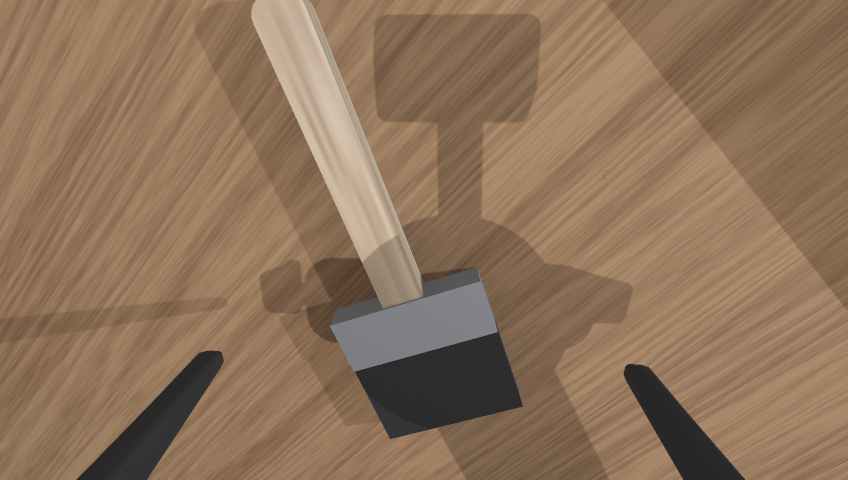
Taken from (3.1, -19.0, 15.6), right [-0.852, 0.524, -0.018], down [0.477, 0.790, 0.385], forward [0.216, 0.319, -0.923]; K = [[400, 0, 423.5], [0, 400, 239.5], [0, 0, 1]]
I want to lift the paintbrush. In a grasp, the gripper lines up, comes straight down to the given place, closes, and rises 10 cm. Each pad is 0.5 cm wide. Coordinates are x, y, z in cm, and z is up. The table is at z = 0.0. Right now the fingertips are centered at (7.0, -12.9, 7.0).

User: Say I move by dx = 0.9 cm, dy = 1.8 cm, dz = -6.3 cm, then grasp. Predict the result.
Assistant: It's held firmly, and lifts cleanly.
